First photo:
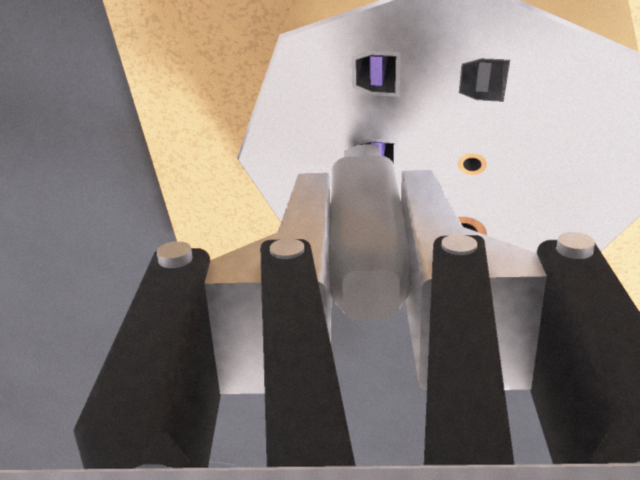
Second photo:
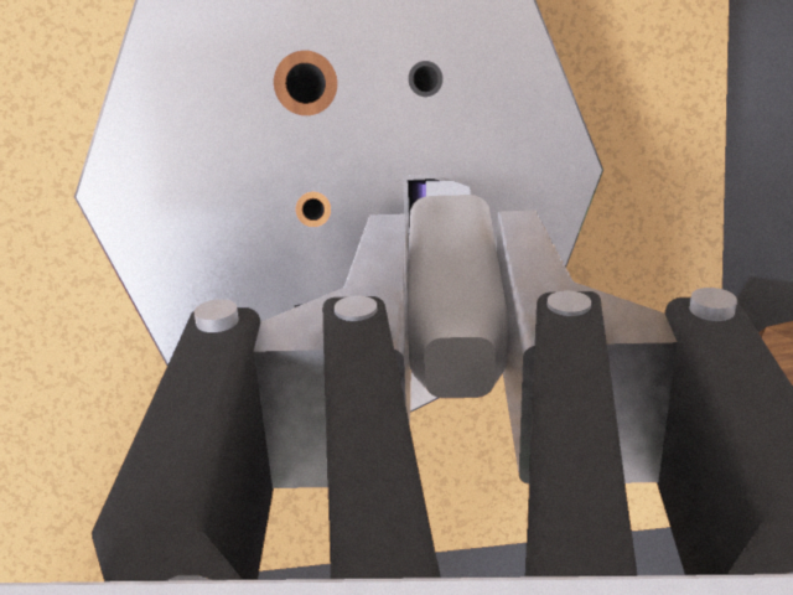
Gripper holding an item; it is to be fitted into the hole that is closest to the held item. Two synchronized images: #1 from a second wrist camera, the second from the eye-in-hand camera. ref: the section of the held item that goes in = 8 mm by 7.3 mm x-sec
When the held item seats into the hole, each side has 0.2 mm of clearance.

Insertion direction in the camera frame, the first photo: [0.18, -0.73, 0.66]
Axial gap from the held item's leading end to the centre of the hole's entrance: 1.9 mm
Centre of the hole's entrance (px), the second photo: [430, 203]

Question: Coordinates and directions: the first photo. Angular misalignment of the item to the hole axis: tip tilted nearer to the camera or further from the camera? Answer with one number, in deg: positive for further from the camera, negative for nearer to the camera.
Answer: 20

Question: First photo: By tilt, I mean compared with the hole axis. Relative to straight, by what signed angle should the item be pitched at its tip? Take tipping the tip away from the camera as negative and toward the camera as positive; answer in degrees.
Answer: +20°
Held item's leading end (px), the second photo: [448, 202]
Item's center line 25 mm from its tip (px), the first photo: [365, 215]
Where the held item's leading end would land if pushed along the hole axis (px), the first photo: [362, 156]
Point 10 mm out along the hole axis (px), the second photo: [441, 207]
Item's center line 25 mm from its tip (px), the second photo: [452, 269]
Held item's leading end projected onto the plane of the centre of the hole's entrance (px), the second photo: [445, 201]

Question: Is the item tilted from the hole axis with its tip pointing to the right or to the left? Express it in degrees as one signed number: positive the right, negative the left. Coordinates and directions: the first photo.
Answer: -7

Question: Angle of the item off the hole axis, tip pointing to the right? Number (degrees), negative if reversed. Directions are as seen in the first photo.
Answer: -7
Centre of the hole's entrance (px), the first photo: [375, 156]
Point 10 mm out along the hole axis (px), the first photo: [369, 189]
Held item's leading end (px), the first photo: [361, 162]
